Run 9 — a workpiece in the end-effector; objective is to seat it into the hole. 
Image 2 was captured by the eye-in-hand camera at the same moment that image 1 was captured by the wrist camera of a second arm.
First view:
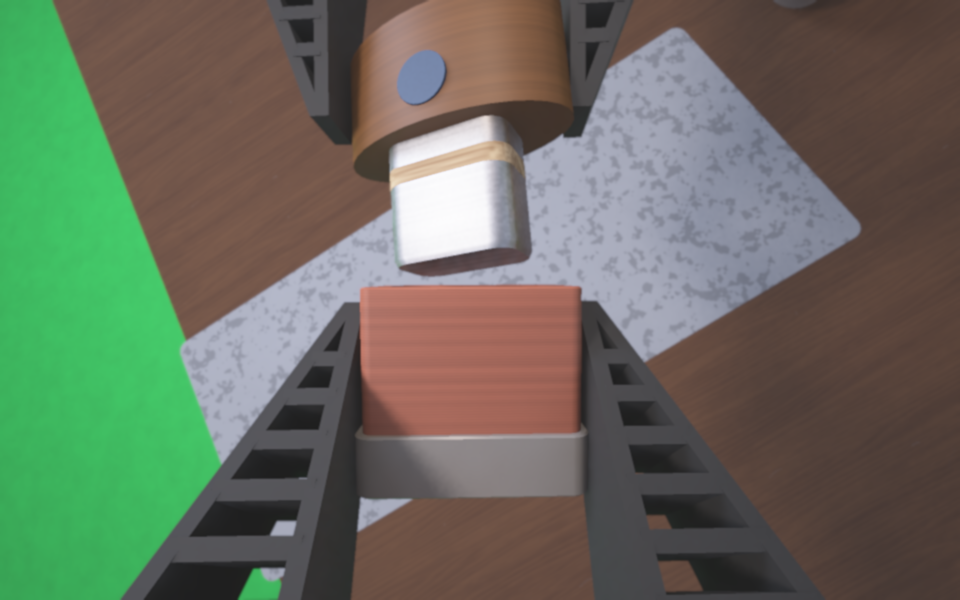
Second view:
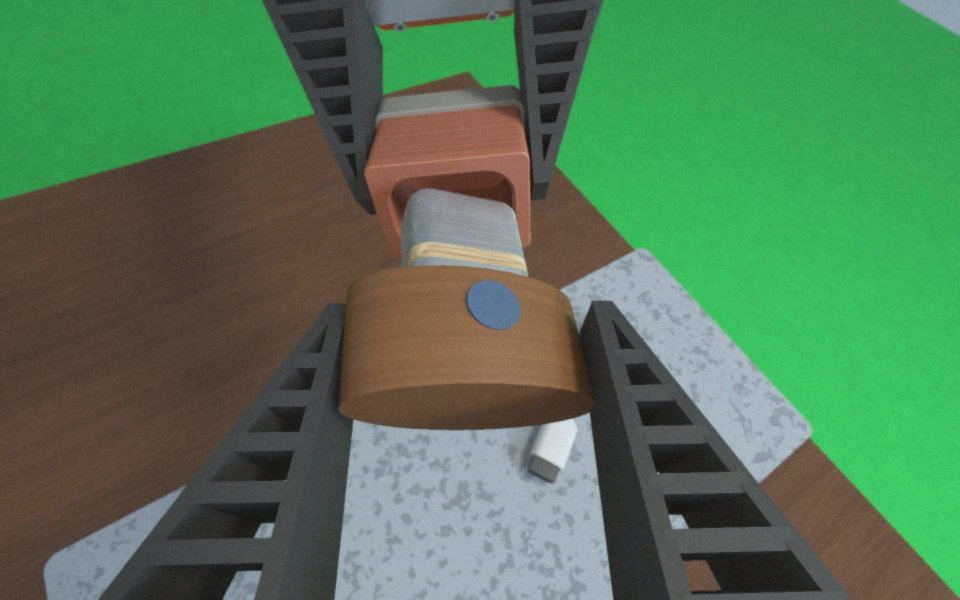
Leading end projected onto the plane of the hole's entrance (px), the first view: (464, 285)
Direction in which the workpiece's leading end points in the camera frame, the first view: [0.07, 0.99, -0.14]
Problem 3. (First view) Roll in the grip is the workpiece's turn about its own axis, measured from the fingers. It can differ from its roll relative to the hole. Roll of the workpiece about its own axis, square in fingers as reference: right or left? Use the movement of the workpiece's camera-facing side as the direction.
Left
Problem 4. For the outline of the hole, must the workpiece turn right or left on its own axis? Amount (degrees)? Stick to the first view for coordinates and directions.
Right, 24.9 deg
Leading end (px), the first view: (463, 263)
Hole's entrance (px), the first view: (471, 285)
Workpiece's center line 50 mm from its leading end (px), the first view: (450, 70)
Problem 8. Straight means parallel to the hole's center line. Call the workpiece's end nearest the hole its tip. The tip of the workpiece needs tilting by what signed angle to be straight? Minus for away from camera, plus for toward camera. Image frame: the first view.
-11.1°
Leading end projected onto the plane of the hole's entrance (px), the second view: (458, 207)
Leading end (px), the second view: (458, 217)
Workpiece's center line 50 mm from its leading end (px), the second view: (475, 382)
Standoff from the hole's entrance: 5 mm
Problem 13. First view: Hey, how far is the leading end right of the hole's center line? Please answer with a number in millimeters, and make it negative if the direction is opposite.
-2
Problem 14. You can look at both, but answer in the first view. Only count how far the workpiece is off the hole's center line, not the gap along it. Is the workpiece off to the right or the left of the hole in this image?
The left
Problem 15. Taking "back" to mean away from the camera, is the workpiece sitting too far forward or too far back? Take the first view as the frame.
too far forward
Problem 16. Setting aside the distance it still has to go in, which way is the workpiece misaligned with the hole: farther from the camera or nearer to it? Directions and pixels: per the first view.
Nearer
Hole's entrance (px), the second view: (453, 211)
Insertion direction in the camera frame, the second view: [-0.02, -0.73, 0.68]
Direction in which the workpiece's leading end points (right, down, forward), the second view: [-0.10, -0.84, 0.53]
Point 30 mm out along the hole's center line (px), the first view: (470, 158)
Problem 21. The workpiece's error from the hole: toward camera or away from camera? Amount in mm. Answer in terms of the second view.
Toward camera, 2 mm.
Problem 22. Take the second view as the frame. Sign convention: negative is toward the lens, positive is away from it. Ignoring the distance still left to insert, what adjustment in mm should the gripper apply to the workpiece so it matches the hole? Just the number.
2
